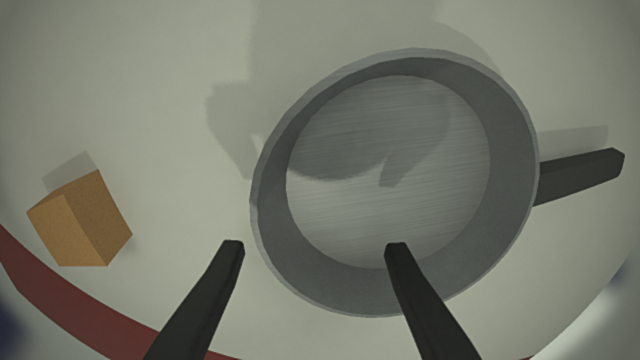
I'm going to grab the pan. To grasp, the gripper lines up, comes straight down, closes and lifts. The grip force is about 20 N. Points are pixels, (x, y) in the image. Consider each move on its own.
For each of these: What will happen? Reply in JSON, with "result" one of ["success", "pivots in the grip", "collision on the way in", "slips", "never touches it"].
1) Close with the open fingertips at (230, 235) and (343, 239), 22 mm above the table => {"result": "pivots in the grip"}
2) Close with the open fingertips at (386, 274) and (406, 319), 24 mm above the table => {"result": "pivots in the grip"}
